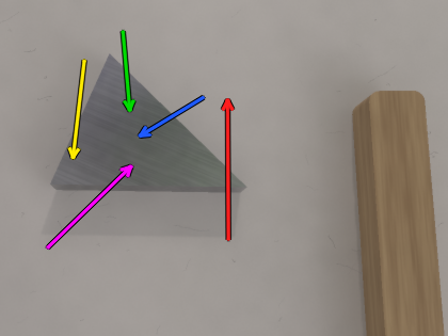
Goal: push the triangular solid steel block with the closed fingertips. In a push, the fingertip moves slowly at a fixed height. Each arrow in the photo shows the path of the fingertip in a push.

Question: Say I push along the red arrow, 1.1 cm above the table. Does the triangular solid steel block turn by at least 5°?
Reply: Yes
